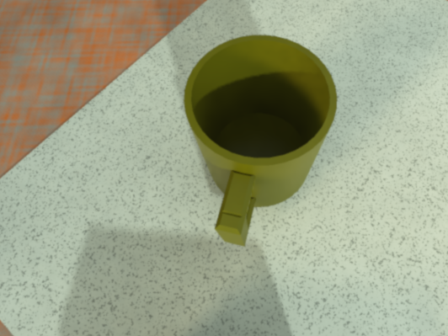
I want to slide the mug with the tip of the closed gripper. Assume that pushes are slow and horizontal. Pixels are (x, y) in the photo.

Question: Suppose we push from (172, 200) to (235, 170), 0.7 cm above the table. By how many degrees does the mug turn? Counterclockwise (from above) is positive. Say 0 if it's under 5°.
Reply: 0
